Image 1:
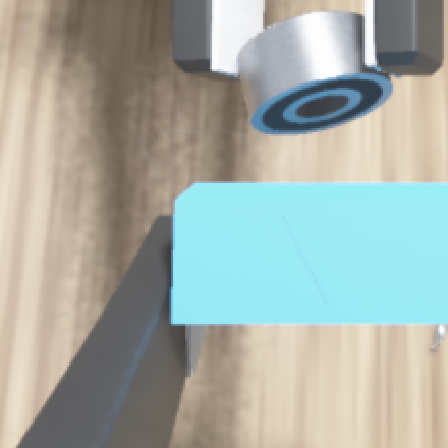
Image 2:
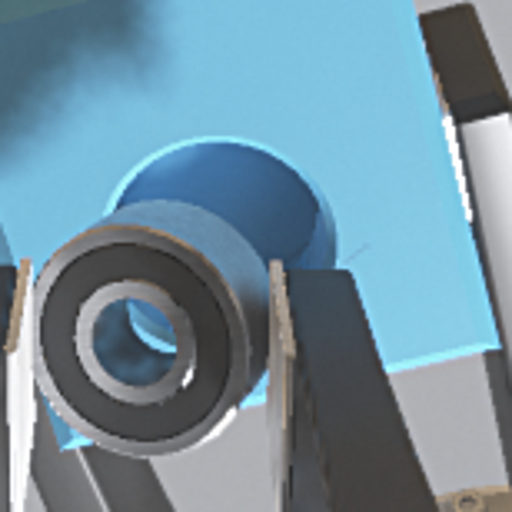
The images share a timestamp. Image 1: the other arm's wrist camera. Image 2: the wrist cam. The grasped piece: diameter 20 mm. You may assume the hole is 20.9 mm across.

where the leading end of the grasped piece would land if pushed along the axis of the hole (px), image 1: [322, 183]
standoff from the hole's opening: 10 mm
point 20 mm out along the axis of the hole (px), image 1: [358, 37]

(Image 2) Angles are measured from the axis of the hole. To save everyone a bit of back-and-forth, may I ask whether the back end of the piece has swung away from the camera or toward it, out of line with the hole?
Toward

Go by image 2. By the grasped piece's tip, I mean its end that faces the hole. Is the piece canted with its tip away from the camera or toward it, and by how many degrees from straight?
Tip away from the camera, 12°
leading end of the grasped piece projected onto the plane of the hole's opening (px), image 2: [167, 258]
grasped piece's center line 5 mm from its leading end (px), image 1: [314, 73]

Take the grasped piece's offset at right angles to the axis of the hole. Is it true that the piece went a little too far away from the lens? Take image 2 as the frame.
Yes

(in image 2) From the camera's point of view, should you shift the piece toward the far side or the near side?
The near side

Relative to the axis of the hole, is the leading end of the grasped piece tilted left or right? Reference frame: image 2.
right

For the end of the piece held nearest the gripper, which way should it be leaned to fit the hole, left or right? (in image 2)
right
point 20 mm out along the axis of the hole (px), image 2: [226, 353]
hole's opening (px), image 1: [358, 183]
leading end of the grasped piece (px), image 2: [168, 310]
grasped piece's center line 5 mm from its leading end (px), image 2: [150, 326]
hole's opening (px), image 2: [217, 247]
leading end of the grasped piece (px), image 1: [322, 106]

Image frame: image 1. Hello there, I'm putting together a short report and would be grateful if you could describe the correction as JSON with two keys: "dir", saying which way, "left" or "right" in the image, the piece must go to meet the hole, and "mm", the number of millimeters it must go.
{"dir": "right", "mm": 5}
